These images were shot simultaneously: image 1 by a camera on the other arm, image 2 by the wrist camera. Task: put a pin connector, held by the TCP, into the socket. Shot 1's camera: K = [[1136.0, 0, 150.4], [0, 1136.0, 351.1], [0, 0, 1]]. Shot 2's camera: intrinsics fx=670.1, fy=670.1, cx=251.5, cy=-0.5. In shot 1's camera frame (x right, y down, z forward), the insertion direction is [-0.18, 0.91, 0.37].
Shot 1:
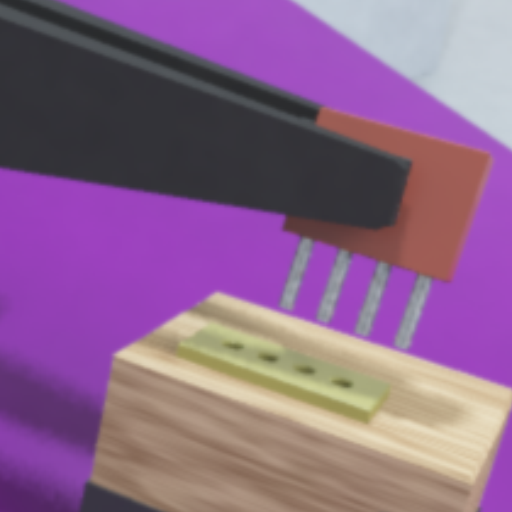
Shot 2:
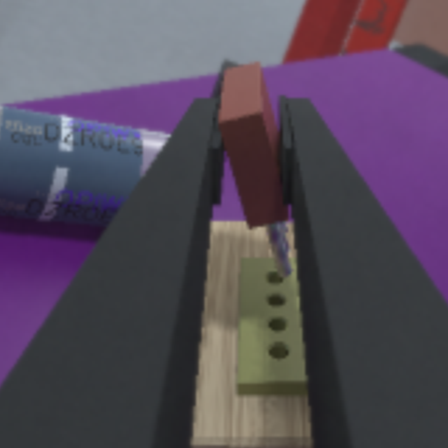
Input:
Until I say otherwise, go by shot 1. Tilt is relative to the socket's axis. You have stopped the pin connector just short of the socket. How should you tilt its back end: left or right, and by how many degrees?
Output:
Left, 4°
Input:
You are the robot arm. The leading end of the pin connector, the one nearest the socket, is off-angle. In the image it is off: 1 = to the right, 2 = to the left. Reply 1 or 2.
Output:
2
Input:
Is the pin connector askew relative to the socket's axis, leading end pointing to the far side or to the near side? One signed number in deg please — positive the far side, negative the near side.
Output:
-15
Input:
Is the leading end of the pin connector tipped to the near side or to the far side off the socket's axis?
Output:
near side
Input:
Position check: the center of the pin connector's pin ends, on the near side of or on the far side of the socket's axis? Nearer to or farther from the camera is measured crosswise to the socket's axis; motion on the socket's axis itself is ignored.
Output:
near side
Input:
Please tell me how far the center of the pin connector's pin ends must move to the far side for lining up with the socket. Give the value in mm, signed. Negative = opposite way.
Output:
4
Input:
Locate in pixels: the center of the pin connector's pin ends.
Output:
[341, 327]
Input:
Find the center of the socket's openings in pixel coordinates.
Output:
[285, 362]
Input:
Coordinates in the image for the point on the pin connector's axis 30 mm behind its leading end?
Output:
[391, 179]
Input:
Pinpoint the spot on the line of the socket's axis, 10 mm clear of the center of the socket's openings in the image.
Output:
[297, 317]
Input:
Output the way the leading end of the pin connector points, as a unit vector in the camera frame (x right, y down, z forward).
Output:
[-0.30, 0.94, 0.14]
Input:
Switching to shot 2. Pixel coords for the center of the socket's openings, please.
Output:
[276, 311]
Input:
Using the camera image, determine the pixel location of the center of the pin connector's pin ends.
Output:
[282, 241]
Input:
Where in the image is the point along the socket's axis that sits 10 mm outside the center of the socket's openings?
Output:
[277, 271]
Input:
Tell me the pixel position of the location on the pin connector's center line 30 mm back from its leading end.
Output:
[251, 125]
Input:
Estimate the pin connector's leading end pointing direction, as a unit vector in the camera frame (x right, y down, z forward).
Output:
[0.25, 0.95, 0.21]
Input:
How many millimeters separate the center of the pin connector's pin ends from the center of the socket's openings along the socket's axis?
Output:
11 mm
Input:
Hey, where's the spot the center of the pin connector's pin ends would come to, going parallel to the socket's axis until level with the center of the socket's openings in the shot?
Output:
[281, 284]
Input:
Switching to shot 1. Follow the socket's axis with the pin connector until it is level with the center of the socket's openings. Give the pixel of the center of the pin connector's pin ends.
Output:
[327, 380]
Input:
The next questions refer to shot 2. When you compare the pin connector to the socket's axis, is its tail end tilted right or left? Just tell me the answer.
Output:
left
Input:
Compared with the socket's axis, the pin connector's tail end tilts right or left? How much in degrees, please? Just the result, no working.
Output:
left, 15°
